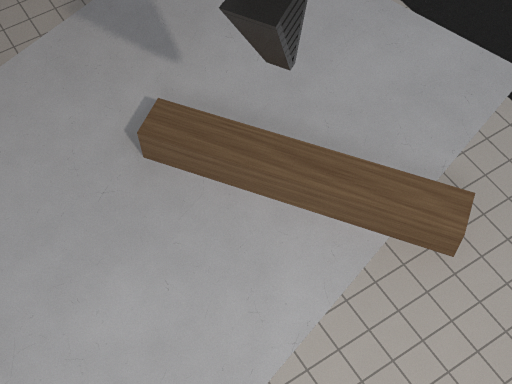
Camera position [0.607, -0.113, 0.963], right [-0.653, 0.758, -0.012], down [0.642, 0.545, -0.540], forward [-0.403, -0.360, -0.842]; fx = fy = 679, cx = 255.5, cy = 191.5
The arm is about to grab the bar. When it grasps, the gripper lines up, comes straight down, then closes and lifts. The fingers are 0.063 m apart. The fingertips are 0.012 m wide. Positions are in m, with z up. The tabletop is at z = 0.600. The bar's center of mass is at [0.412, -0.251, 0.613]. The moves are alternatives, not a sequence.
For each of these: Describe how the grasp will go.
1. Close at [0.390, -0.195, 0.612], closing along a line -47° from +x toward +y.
A finger hits the bar on the way in.
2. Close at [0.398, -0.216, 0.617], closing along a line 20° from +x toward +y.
It's held firmly, and lifts cleanly.
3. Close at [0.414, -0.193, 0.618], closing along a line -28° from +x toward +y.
A finger hits the bar on the way in.
